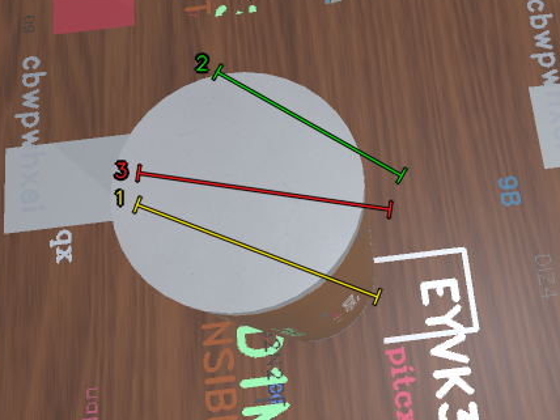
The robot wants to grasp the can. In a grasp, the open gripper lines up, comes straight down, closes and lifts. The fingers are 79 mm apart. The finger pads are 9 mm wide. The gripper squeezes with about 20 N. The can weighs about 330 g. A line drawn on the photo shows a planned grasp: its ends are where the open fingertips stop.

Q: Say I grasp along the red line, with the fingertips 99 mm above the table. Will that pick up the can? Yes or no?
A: Yes
